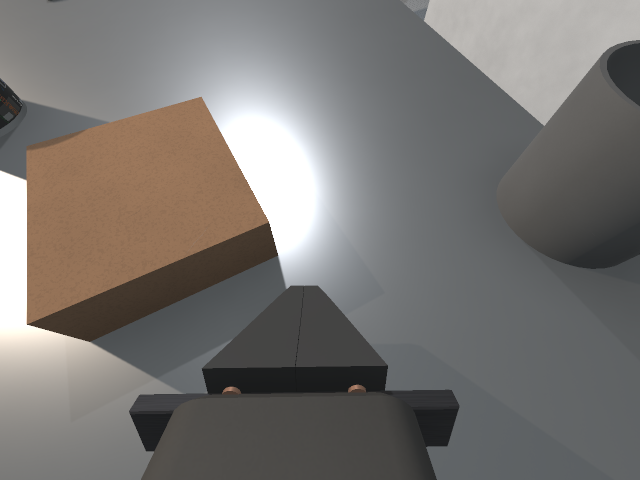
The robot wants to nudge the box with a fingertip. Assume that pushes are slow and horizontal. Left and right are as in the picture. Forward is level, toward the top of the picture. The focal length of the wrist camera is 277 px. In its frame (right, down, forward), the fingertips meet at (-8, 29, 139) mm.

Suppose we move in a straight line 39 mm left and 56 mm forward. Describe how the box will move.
It slides, and turns counterclockwise by about 10° (seen from above).
